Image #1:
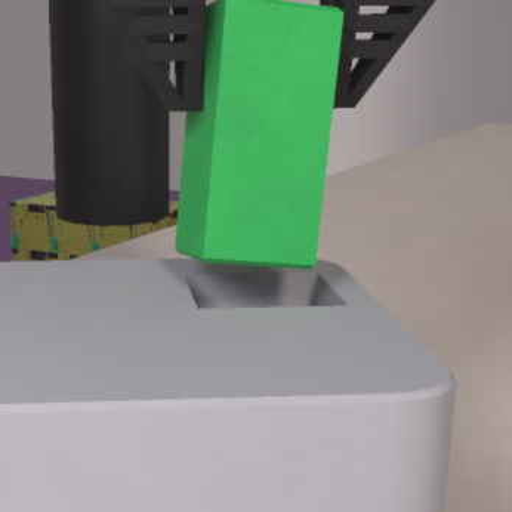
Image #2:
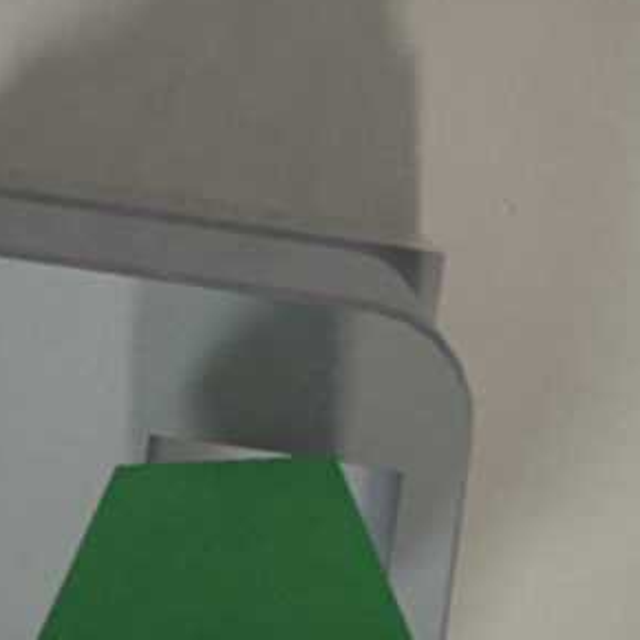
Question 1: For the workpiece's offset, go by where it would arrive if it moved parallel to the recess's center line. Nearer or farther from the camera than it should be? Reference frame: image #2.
nearer
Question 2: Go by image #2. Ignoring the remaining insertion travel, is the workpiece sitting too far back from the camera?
No.
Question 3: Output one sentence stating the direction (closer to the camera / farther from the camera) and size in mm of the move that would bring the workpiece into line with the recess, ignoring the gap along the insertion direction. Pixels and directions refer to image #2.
Move it 4 mm farther from the camera.
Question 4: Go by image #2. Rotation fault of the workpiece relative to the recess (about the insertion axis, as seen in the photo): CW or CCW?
CCW
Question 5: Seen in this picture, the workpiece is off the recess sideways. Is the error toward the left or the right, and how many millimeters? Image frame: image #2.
Toward the left, 3 mm
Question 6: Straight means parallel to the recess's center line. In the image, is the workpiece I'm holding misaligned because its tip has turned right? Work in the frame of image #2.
No
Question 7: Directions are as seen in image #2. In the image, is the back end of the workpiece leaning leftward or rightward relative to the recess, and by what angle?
Rightward, 5.5°
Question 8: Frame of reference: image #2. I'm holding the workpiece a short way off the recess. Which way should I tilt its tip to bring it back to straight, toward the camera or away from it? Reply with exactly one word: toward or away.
toward
